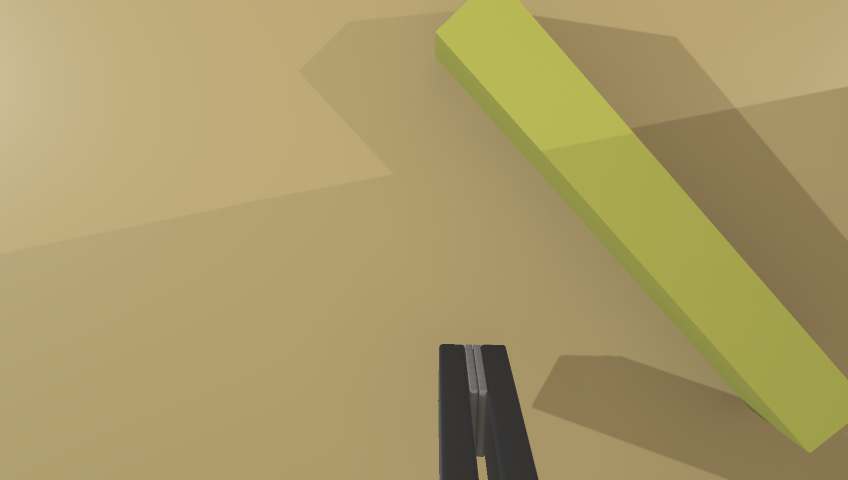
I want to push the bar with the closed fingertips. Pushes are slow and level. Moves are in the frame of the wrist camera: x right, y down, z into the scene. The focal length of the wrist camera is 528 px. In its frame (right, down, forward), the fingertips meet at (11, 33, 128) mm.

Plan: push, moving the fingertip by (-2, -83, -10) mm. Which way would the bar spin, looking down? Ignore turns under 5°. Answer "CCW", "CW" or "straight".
CW

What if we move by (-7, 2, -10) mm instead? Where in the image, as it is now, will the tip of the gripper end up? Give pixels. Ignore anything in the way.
(444, 394)

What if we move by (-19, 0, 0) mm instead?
(391, 374)

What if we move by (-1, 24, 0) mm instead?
(466, 473)
